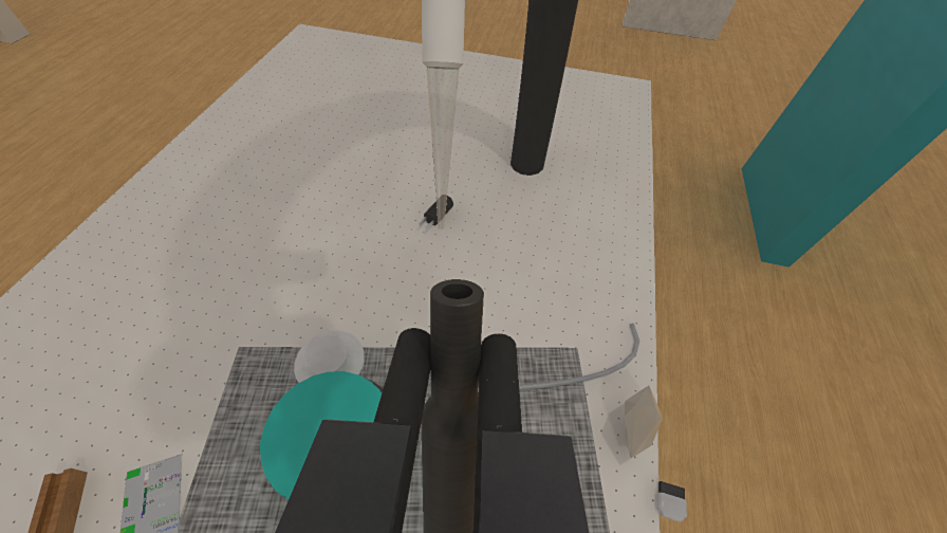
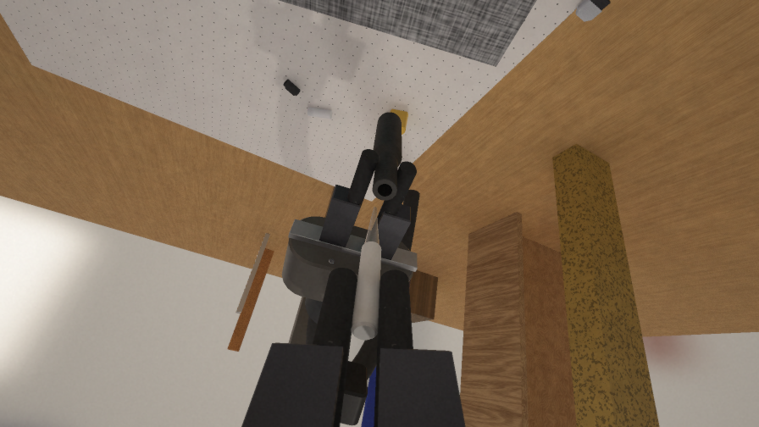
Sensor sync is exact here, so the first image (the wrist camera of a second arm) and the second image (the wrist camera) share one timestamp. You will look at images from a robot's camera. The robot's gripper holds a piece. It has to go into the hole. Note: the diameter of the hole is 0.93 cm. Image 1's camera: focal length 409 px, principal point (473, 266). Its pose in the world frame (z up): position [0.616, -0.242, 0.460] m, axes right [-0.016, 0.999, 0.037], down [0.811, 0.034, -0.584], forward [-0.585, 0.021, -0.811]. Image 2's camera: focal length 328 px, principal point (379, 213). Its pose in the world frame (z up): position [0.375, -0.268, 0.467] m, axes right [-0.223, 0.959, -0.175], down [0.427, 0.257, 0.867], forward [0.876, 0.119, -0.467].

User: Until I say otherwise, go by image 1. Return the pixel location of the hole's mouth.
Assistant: (457, 291)
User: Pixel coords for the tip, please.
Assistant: (441, 228)
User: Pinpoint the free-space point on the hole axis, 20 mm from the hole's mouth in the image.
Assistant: (458, 227)
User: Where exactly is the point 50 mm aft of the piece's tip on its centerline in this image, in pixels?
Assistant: (443, 15)
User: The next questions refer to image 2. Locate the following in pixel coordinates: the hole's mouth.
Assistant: (384, 190)
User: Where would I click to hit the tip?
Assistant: (375, 207)
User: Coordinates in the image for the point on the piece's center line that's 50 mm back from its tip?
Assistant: (370, 262)
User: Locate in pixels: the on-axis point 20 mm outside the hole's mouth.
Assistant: (383, 207)
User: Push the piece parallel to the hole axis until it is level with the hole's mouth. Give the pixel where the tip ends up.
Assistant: (376, 190)
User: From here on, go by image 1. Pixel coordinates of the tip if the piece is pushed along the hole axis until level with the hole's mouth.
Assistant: (440, 293)
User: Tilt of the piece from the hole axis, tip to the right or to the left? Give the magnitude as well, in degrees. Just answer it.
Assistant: 0 degrees
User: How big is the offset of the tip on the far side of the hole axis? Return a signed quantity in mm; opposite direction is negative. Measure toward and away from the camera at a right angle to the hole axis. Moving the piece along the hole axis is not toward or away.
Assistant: -1.5
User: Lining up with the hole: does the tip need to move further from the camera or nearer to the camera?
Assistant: Further
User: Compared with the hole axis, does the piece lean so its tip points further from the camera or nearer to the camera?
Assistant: Nearer
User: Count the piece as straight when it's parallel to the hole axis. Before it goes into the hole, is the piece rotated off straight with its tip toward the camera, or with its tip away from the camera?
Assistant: It's rotated with its tip toward the camera.
